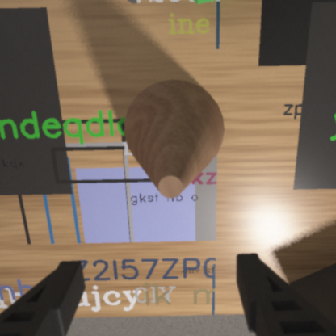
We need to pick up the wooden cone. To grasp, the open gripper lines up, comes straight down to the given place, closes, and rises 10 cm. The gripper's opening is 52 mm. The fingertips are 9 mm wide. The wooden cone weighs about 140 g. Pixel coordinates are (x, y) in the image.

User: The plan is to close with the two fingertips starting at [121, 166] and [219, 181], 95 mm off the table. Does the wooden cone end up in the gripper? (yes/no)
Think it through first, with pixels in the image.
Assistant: Way in: clear.
The fingers overlap it by 19 mm from their tips.
Width at the pads: 22 mm
Once gripped, the pads press on it about 15° from head-on.
Weight: about 140 g
Center of mass: [173, 141], 0 mm horizontally from the middle of where it's gripped
The pads can hold that.
Answer: yes
